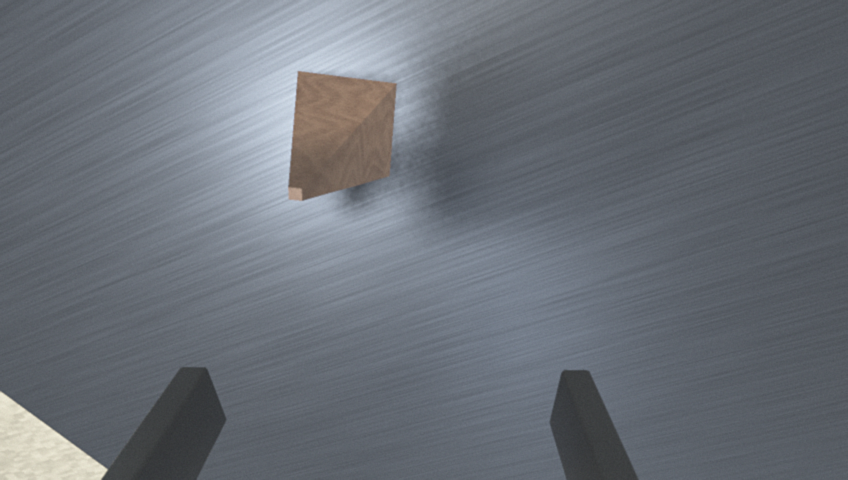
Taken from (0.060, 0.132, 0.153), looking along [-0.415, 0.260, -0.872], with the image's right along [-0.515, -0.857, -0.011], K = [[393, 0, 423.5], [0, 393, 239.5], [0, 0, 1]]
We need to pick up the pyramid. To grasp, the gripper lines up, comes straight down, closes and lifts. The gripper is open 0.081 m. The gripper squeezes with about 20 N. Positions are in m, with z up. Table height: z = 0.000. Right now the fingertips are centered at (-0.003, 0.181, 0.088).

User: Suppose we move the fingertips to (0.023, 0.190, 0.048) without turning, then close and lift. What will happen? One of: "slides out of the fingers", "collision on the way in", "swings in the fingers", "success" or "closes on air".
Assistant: closes on air

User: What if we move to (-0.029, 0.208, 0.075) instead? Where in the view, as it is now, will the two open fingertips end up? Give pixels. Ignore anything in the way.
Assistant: (239, 434) and (493, 436)

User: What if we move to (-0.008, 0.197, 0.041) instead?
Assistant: (258, 308) and (481, 309)
